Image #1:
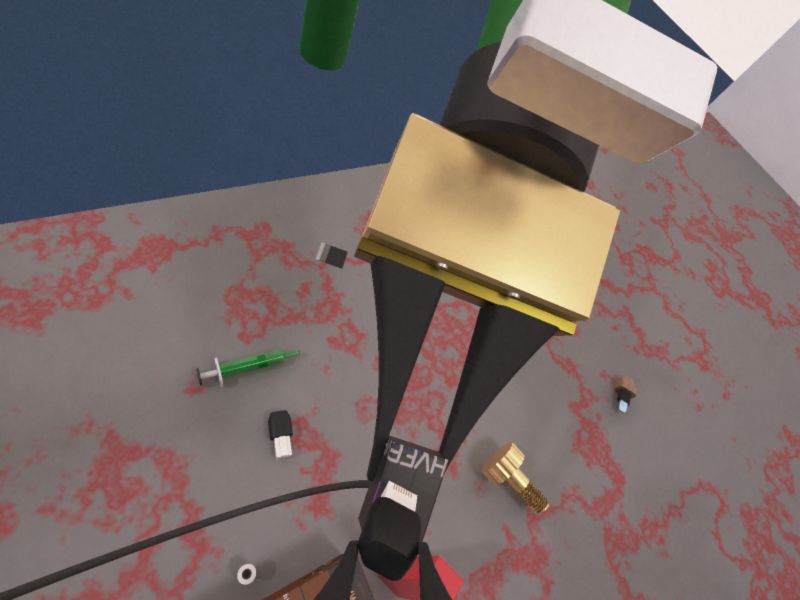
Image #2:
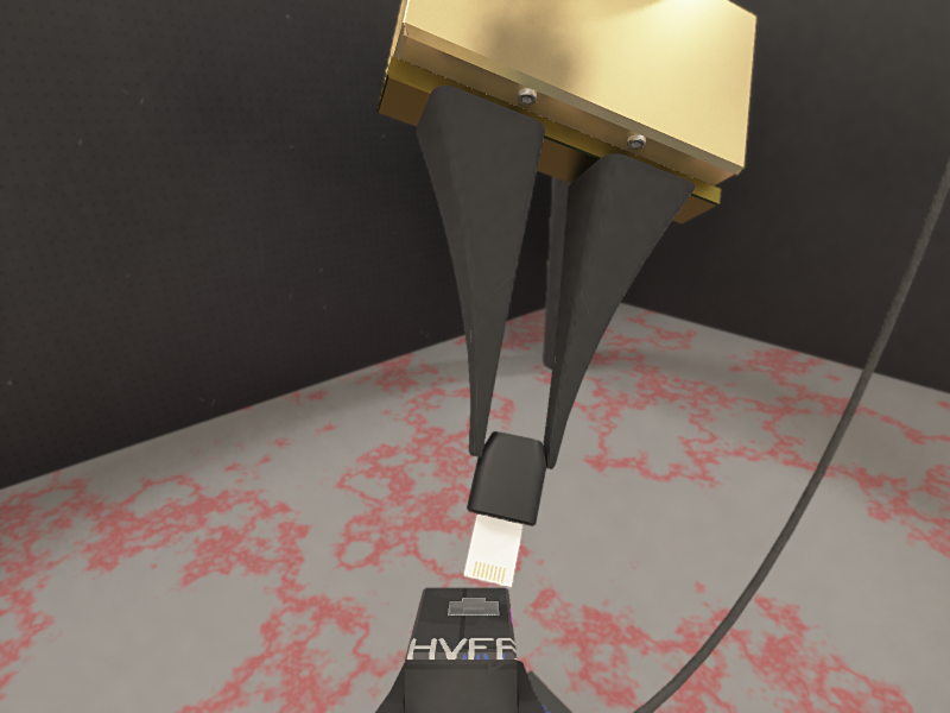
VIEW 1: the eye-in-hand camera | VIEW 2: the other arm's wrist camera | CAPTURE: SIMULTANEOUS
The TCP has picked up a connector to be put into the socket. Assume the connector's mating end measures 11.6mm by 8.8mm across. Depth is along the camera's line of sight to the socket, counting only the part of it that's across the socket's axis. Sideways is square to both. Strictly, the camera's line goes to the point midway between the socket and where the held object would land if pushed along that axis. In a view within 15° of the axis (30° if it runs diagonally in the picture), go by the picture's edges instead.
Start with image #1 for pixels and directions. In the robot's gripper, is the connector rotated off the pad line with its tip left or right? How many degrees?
right, 5 deg
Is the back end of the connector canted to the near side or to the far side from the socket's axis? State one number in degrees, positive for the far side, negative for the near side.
1
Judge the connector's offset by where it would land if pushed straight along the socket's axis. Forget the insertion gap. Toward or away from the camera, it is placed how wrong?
Too much toward the camera
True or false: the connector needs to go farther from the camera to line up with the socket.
True
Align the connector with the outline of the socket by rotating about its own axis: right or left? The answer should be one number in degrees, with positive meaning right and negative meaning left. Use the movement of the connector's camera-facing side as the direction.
-6
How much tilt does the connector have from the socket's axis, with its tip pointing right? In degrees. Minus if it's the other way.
21
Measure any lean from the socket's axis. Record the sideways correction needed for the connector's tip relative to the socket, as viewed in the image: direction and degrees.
Left, 21°
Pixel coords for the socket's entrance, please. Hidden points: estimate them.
(397, 505)
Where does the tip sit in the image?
(399, 495)
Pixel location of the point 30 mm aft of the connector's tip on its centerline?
(387, 547)
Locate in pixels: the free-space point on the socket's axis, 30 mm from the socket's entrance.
(415, 537)
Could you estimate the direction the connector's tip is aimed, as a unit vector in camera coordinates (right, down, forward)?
[0.10, -0.11, 0.99]
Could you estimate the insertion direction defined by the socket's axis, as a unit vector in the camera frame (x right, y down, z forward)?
[-0.21, 0.08, 0.97]
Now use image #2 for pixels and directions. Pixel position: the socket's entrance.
(473, 608)
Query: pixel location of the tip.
(488, 580)
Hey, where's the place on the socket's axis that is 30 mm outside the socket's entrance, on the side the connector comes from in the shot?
(473, 491)
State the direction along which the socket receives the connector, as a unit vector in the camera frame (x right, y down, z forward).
[0.00, 1.00, 0.00]
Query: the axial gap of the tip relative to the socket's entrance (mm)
9.5 mm
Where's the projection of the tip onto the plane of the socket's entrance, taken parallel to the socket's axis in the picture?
(488, 619)
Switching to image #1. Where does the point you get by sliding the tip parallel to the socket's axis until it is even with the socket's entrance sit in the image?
(394, 487)
